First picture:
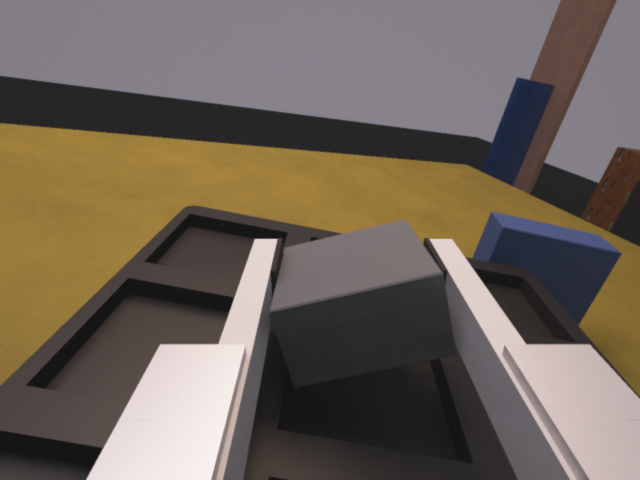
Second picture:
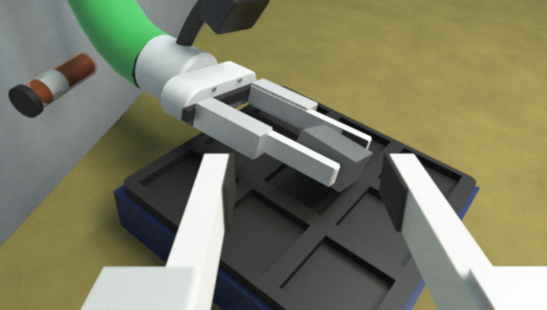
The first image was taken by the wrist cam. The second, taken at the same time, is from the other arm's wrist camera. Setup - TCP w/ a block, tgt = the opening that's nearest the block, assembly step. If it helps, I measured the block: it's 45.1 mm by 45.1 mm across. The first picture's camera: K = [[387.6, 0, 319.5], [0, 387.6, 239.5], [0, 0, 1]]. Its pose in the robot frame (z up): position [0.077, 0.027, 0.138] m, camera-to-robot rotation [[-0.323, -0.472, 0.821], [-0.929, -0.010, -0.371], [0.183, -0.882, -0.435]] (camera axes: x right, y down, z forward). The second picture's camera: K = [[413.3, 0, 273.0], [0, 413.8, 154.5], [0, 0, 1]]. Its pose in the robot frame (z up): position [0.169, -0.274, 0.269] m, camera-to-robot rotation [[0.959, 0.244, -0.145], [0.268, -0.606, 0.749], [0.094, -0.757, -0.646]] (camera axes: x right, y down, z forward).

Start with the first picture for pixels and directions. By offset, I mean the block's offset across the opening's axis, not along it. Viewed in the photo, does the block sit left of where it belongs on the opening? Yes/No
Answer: Yes

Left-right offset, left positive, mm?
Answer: 5.6 mm

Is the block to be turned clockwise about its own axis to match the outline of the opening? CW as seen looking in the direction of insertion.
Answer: yes

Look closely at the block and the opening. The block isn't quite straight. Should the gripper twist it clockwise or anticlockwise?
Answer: clockwise

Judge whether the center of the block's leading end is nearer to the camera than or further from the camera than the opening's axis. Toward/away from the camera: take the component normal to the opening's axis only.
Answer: further

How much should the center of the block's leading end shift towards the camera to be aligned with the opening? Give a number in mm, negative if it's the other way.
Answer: +6.4

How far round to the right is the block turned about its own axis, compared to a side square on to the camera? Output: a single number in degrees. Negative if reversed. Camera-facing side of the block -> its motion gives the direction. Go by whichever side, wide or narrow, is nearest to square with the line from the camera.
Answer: -2

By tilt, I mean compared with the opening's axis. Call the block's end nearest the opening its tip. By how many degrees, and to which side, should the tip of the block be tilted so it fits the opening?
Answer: 25° to the left

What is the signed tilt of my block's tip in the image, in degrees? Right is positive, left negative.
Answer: 25°
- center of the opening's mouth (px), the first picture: [369, 372]
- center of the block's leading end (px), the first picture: [365, 327]
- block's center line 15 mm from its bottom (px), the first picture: [355, 287]
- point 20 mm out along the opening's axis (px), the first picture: [385, 323]
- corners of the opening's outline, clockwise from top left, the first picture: [298, 309], [432, 334], [473, 463], [277, 429]
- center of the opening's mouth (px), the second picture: [310, 179]
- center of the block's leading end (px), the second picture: [323, 170]
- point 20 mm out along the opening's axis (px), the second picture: [314, 159]
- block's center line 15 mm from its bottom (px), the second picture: [332, 153]
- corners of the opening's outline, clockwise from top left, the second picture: [262, 179], [302, 148], [356, 178], [320, 215]
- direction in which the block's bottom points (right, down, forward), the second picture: [-0.41, 0.85, 0.35]
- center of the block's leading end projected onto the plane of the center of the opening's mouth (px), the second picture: [321, 181]
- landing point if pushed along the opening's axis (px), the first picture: [357, 353]

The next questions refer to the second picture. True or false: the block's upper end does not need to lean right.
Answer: true

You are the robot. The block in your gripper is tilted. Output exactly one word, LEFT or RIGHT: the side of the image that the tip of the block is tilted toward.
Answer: LEFT
